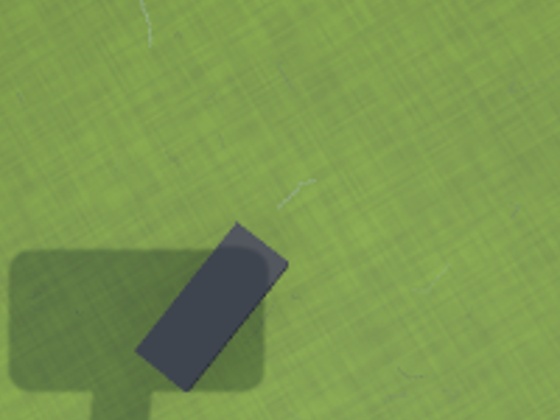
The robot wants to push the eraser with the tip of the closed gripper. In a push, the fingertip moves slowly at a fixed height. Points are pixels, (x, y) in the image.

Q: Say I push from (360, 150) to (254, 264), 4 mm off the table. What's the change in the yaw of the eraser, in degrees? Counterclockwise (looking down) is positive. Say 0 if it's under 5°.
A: 0
